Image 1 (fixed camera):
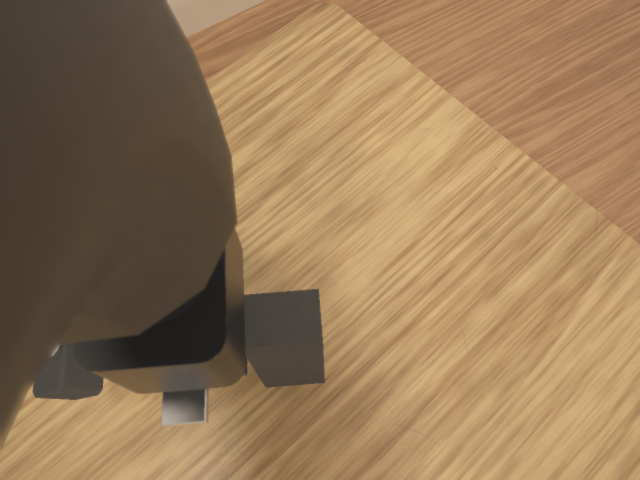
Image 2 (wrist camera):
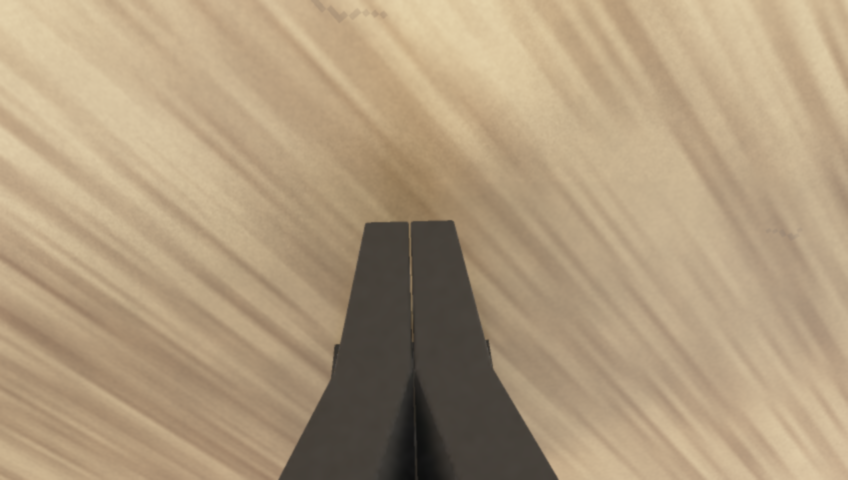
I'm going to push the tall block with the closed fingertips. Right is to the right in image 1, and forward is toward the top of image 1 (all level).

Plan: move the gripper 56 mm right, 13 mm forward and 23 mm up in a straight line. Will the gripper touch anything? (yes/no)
yes
